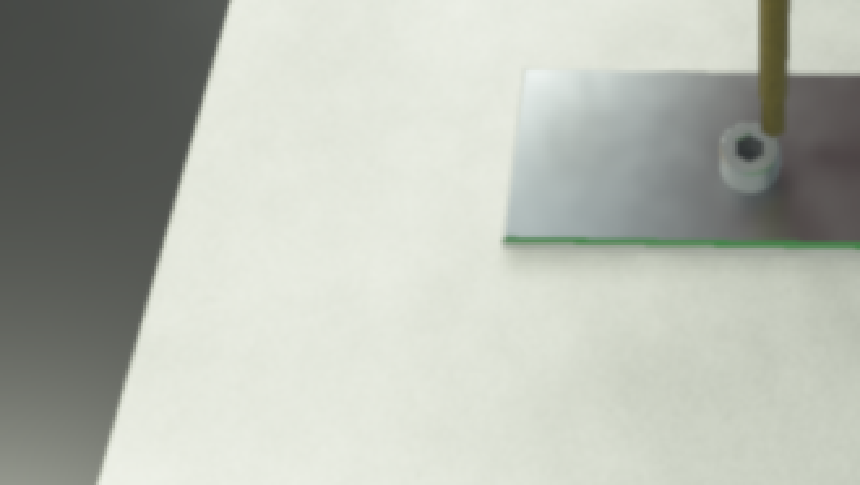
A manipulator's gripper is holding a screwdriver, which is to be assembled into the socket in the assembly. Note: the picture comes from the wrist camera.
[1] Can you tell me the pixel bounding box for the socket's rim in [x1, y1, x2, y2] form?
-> [736, 134, 763, 160]

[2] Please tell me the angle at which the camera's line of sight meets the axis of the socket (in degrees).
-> 28°

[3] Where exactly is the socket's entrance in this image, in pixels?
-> [749, 147]

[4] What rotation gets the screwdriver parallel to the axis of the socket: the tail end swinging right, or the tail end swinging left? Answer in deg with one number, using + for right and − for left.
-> 0

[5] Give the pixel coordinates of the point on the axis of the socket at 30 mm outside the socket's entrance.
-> [748, 48]

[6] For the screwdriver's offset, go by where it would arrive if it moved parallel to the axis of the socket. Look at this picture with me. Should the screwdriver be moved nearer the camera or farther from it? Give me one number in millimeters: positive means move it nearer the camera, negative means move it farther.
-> +1.8 mm

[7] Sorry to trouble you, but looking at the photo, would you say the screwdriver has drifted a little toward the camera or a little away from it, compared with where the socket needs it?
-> away

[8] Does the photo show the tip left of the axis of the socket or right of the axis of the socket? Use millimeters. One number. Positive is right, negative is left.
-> +3.7

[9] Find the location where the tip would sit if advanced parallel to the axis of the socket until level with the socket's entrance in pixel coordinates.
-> [772, 137]
